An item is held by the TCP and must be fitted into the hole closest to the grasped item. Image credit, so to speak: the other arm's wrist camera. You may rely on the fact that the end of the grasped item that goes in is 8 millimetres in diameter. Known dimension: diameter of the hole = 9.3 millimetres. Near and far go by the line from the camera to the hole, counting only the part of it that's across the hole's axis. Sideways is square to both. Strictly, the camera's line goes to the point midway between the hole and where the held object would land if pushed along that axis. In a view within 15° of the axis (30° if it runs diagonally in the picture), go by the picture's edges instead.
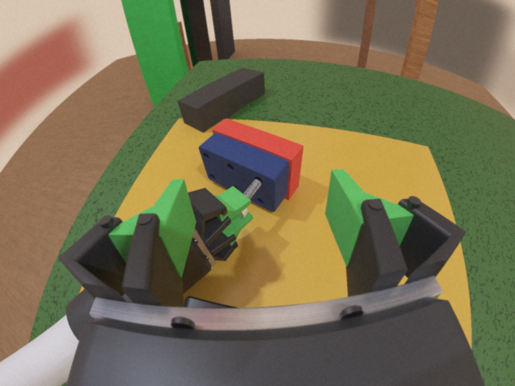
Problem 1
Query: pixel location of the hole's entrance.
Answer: [258, 180]

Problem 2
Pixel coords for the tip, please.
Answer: [257, 182]

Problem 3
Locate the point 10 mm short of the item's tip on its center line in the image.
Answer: [251, 189]

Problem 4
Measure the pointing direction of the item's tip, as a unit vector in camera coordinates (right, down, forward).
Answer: [0.54, -0.71, 0.45]

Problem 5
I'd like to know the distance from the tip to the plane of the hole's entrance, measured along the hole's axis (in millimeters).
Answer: 2.4

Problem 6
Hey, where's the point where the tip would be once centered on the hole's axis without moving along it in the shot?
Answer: [257, 181]

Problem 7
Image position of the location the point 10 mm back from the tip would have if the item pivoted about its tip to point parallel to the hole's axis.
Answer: [251, 189]

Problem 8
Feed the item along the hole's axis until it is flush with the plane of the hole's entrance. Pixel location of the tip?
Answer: [259, 180]

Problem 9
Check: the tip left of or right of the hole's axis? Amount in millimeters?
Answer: 0.8 mm right
